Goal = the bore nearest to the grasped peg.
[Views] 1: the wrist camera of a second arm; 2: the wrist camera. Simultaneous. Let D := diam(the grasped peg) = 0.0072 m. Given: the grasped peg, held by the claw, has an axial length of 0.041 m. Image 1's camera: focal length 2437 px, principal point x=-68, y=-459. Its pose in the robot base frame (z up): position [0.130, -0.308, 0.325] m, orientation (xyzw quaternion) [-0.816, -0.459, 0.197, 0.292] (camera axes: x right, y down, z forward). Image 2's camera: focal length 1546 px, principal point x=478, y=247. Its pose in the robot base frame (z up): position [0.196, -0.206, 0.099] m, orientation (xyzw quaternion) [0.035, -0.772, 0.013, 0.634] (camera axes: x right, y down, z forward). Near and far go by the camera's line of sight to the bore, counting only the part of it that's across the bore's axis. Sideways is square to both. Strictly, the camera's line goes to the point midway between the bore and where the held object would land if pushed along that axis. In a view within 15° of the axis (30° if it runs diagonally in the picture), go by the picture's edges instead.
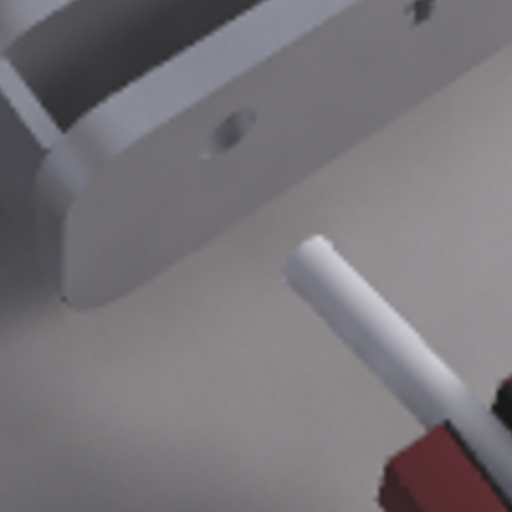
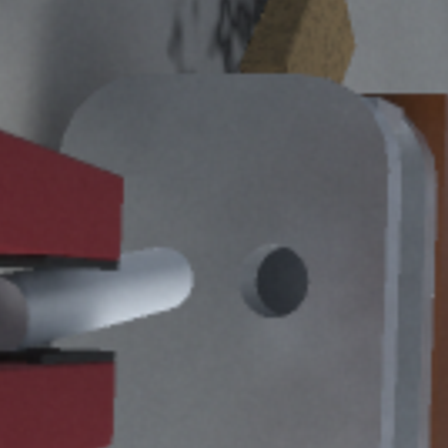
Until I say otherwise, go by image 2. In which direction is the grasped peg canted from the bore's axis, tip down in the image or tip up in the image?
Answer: Up
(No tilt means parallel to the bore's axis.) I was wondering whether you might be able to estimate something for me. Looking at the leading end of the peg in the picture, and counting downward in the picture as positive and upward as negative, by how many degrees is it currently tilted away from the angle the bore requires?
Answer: -5°
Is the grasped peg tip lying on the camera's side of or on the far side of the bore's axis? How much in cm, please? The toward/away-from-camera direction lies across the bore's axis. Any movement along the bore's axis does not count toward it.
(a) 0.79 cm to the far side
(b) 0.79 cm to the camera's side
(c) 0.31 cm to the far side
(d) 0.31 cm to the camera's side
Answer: a
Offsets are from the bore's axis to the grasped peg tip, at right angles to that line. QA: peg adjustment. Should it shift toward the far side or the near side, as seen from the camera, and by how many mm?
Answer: Near side, 7.9 mm
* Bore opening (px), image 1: x=228, y=133
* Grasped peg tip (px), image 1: x=301, y=256
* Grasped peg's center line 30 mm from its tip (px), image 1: x=474, y=436
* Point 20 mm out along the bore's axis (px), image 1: x=326, y=255
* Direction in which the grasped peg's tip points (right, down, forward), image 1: [-0.61, -0.56, 0.56]
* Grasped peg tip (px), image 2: x=163, y=278
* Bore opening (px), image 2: x=273, y=281
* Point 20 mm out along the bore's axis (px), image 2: x=215, y=280
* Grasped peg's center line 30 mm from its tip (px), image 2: x=46, y=303
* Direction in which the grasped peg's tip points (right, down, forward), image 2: [0.17, -0.06, 0.98]
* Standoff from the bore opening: 1.58 cm
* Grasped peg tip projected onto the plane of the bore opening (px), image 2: x=212, y=279
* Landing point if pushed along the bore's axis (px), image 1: x=226, y=162
